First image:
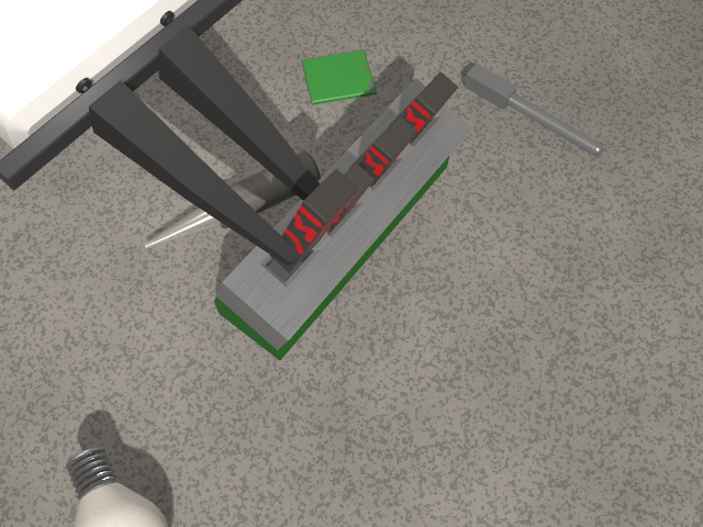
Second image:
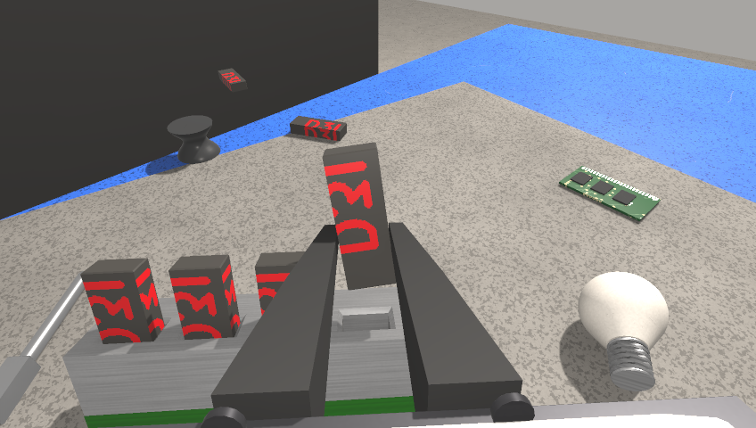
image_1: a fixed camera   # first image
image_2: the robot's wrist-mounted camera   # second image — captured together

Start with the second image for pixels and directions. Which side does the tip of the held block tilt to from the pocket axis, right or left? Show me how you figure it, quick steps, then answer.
Tip at (371, 280)
30 mm back along its center line: (357, 192)
If it were straight, that would be at (369, 191)
The difference has a component of 12.3 px left
At about 3.4 px/mm, that's 12.3 / 3.4 = 3.6 mm
Its rear end leans asin(3.6 / 30) = 7° that way, so its tip points right
Answer: right

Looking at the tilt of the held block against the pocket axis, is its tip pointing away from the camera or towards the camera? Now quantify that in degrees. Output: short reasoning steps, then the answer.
If it were straight, the held block would be seen about 59° from end-on
It's seen about 59° from end-on
Its rear end leans 59 - 59 = 0°
Answer: 0°
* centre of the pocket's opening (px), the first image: (290, 256)
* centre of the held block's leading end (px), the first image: (293, 249)
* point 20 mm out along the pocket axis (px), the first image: (301, 240)
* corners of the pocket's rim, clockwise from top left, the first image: (295, 232), (314, 249), (286, 281), (266, 263)
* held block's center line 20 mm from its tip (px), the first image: (309, 226)
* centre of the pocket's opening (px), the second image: (365, 318)
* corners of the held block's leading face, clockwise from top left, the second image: (348, 276), (393, 270), (396, 284), (348, 291)
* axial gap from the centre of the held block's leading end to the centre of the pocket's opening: 14.7 mm
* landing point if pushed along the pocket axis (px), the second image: (372, 318)
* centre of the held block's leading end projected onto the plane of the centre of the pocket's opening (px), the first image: (285, 260)

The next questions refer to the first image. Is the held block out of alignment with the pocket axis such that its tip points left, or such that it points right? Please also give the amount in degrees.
4° left
